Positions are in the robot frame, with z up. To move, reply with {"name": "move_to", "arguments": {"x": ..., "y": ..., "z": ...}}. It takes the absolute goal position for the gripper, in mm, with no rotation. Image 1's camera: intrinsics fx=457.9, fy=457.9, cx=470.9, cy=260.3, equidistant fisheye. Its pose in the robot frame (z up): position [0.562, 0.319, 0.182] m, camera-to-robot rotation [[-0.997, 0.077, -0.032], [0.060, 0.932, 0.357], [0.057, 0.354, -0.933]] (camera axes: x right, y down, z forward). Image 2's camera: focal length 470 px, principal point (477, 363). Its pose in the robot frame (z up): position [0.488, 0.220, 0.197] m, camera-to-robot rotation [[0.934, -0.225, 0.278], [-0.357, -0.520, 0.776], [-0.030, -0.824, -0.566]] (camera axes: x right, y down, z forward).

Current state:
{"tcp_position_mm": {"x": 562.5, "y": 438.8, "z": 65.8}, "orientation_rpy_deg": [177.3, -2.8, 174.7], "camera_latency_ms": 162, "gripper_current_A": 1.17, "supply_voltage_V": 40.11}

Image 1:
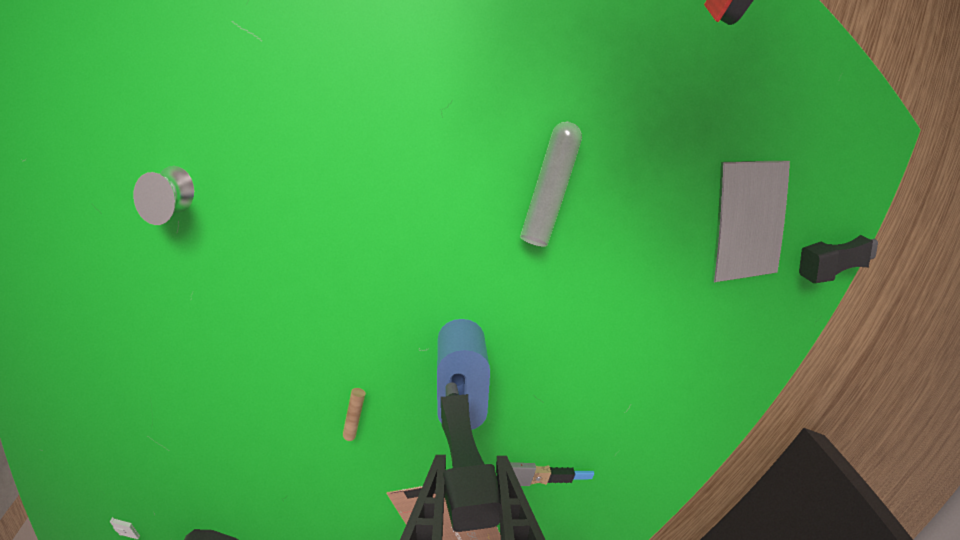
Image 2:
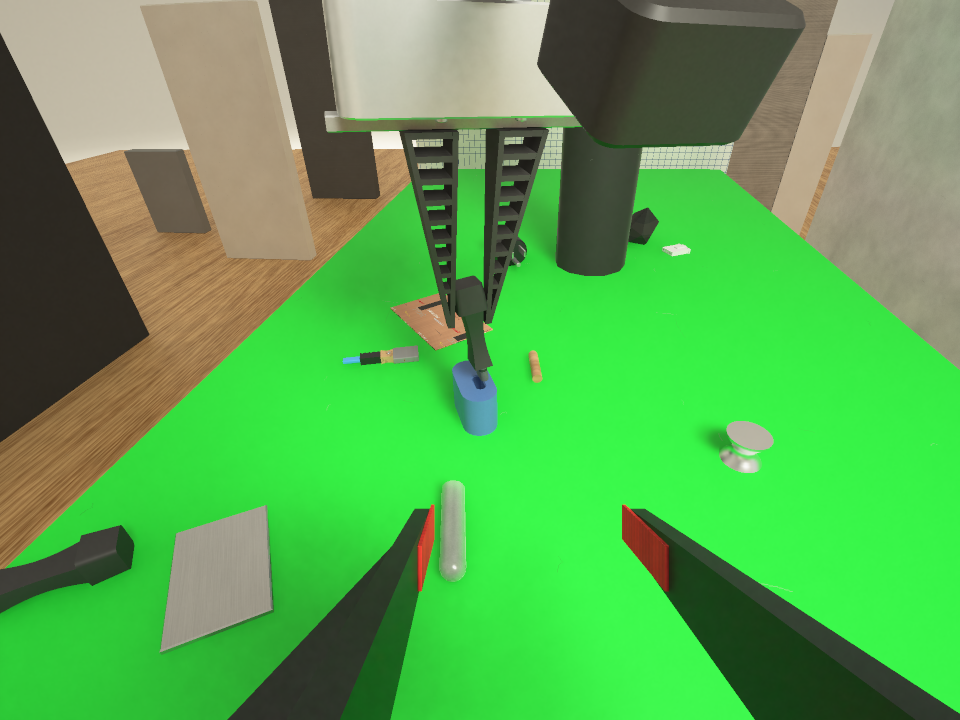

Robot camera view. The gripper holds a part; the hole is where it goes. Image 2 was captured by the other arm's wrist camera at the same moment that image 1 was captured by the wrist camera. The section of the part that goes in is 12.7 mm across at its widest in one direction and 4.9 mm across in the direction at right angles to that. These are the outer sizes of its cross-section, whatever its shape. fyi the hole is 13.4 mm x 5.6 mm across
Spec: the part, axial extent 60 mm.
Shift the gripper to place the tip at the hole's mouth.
{"name": "move_to", "arguments": {"x": 559.6, "y": 438.6, "z": 62.6}}
